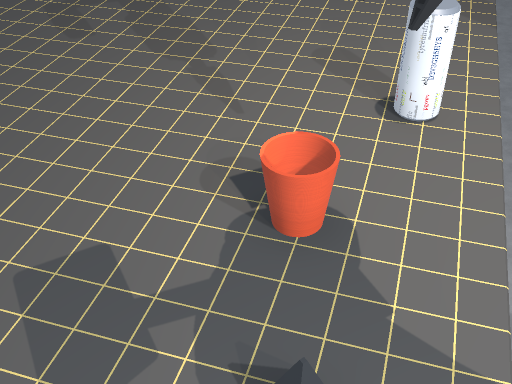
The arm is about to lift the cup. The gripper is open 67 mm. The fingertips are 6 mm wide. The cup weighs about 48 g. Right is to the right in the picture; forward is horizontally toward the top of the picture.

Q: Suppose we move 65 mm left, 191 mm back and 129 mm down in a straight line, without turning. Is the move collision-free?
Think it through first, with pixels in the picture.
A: Path of the gripper's tip: (384, 13) to (315, 305)
Height above the table: 180 mm to 51 mm
Nothing is in the way.
Answer: Yes
